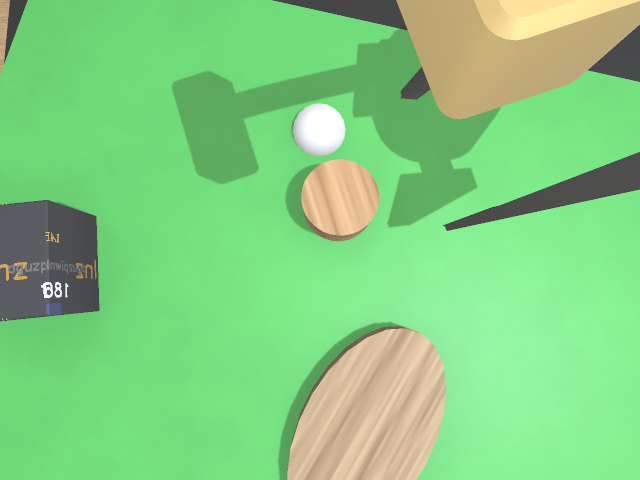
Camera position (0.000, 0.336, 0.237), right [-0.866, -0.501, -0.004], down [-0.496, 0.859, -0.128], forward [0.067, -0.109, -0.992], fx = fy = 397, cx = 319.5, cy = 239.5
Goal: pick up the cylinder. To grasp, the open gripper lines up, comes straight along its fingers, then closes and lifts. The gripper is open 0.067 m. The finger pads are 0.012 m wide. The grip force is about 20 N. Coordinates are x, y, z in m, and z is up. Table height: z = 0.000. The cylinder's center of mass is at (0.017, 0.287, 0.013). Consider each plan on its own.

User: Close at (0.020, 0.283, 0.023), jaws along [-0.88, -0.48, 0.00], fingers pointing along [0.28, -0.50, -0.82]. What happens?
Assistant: It's held firmly, and lifts cleanly.

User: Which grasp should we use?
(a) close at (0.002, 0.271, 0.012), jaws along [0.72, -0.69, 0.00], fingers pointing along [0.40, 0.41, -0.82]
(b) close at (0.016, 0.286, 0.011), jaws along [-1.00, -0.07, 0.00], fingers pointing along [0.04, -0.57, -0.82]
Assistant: (b)

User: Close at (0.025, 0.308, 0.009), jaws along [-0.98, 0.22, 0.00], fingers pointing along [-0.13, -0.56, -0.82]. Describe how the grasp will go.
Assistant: It slips out as the fingers close.

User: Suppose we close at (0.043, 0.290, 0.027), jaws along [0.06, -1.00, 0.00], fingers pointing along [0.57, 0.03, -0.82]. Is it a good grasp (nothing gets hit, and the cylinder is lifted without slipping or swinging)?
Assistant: No

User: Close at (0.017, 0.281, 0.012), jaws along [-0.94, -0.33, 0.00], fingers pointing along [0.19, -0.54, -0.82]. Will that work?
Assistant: Yes.

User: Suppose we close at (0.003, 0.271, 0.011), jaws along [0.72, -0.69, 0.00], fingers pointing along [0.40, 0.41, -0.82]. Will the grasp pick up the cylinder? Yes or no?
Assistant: No

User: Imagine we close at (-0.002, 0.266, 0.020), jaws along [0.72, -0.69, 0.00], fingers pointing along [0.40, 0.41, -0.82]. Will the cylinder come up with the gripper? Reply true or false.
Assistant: false

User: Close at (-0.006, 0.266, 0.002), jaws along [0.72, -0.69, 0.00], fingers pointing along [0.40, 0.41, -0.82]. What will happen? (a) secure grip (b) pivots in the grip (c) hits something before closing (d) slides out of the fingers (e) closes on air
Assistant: c
